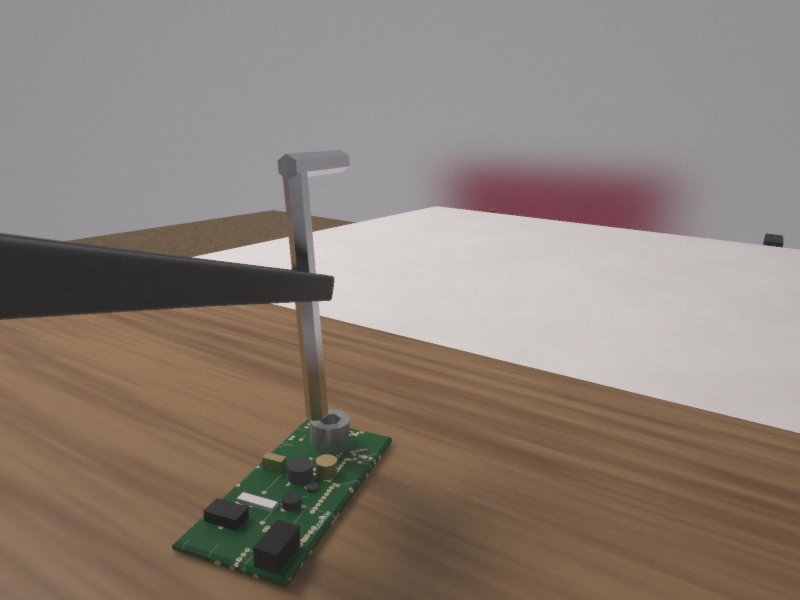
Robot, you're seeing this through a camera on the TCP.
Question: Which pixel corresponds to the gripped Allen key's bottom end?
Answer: (317, 417)
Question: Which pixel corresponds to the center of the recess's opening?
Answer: (329, 419)
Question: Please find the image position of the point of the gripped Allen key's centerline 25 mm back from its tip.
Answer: (310, 340)
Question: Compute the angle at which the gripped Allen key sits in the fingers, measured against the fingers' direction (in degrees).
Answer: 74
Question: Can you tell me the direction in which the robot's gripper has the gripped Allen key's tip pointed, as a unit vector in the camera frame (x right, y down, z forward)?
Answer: [0.05, 0.96, 0.27]
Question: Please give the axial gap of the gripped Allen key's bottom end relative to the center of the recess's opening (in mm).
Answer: 3.1
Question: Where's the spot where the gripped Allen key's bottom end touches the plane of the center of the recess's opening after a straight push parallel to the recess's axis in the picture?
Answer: (317, 426)
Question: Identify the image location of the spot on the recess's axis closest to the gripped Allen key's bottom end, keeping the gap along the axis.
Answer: (329, 410)
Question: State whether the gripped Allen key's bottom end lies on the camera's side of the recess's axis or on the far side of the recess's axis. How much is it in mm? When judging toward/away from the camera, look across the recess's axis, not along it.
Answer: 4.0 mm to the camera's side
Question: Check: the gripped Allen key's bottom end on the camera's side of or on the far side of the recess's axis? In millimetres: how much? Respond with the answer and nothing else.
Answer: 4.0 mm to the camera's side
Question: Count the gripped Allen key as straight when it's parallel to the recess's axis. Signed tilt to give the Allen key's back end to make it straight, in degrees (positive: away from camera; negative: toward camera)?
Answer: -2°
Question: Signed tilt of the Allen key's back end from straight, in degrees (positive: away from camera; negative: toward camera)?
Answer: +2°
